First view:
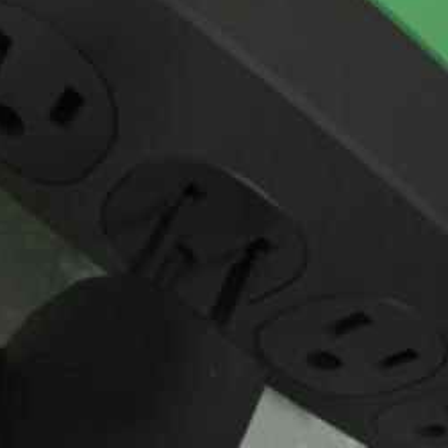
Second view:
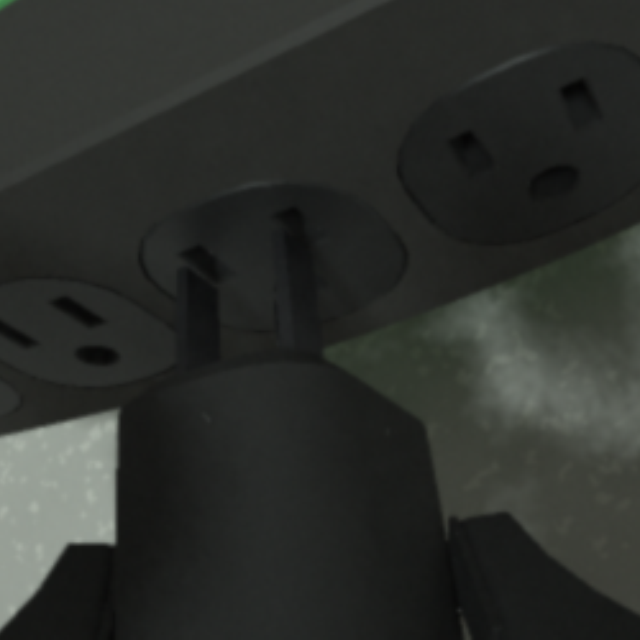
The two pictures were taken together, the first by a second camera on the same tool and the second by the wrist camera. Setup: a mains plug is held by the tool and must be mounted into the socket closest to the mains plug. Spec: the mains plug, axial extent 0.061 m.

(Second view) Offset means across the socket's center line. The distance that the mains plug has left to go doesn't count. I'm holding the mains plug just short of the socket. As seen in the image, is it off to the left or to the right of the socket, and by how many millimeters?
To the left, 1 mm

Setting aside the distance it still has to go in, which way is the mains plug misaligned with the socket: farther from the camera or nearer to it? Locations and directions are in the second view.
Nearer
